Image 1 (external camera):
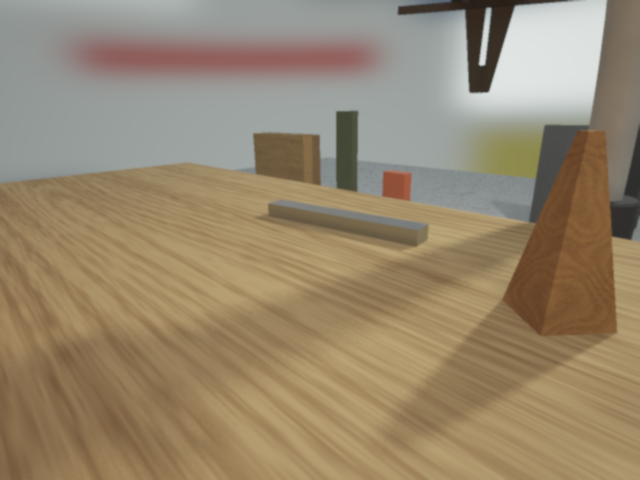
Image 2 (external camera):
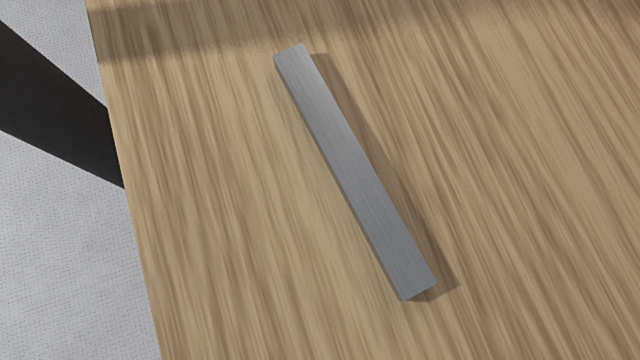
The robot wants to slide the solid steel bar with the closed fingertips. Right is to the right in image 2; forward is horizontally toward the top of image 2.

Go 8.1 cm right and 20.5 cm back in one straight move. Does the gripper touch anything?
No.
